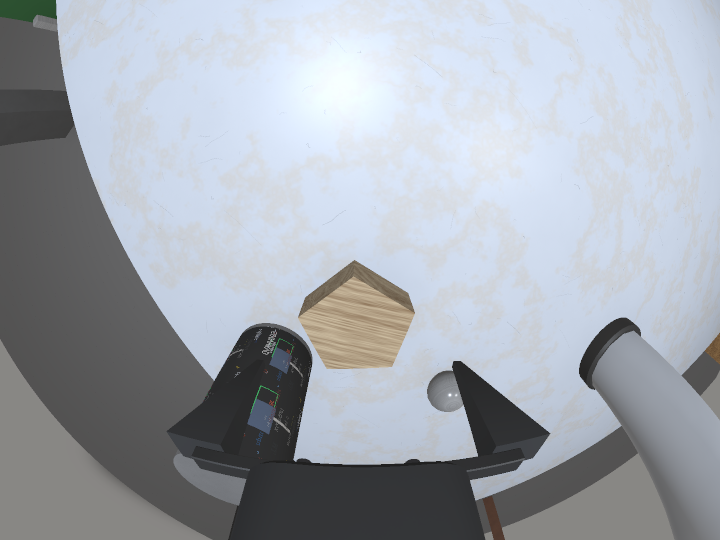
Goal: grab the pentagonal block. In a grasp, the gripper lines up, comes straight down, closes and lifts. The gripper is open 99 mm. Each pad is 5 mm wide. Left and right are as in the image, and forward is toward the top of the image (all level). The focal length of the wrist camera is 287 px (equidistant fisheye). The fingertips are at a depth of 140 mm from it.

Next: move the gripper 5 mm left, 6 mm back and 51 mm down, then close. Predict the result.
It's held firmly, and lifts cleanly.

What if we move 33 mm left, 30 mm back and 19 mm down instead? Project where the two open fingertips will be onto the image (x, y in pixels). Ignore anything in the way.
[234, 375] and [384, 382]

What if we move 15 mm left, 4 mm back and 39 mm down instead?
[260, 328] and [413, 330]
